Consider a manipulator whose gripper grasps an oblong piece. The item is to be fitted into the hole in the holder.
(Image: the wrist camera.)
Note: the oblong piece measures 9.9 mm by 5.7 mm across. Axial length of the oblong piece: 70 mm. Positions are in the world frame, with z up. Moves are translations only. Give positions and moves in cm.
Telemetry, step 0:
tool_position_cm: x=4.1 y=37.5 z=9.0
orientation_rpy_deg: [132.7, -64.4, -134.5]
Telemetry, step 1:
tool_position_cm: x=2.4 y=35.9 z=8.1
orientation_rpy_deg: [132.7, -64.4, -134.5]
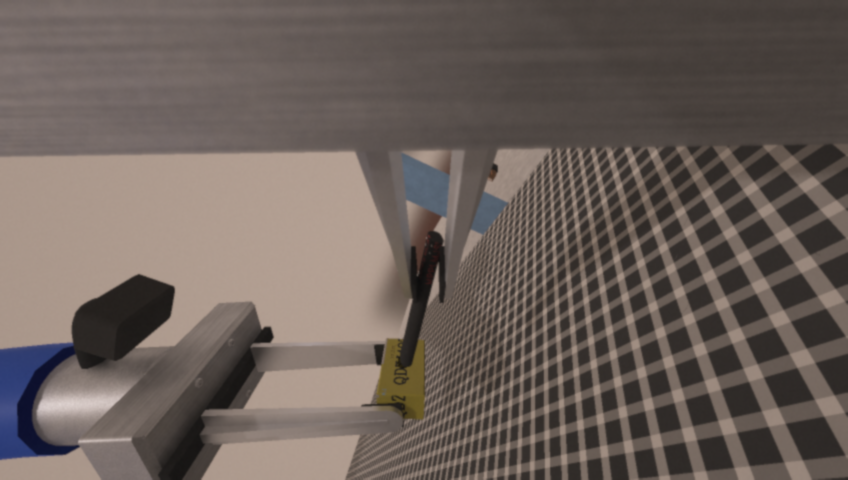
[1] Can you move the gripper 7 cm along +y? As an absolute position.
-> x=2.4 y=42.9 z=8.1

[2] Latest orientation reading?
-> [132.7, -64.4, -134.5]

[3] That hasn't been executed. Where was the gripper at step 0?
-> x=4.1 y=37.5 z=9.0
